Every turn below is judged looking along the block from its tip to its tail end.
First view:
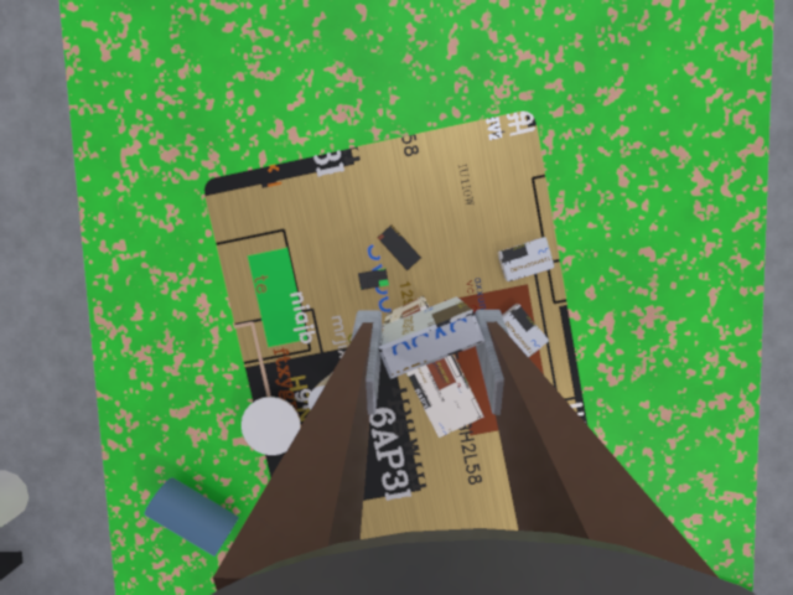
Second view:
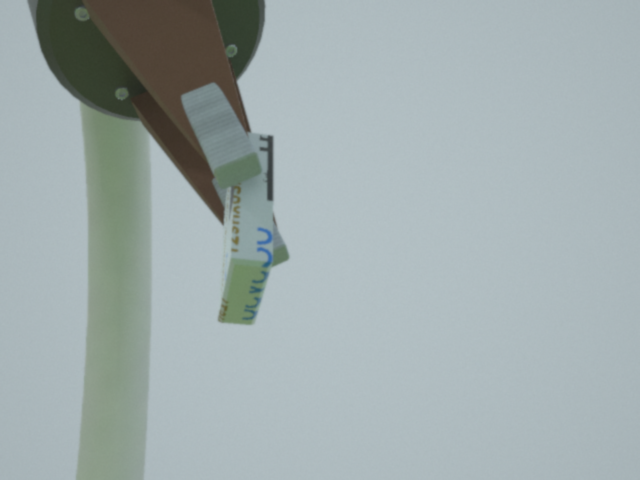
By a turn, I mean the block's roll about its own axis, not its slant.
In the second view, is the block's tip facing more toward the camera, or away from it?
Toward
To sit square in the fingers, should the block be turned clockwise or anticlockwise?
Anticlockwise
